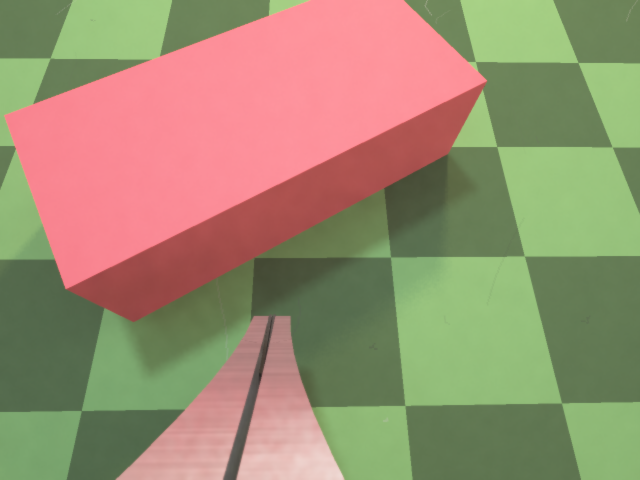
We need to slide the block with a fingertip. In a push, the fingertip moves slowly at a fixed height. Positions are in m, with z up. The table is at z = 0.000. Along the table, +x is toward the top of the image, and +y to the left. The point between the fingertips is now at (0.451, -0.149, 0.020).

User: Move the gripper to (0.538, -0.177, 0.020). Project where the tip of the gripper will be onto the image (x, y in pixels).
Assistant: (363, 90)

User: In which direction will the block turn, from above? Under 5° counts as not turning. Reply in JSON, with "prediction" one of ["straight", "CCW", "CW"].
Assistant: {"prediction": "CCW"}
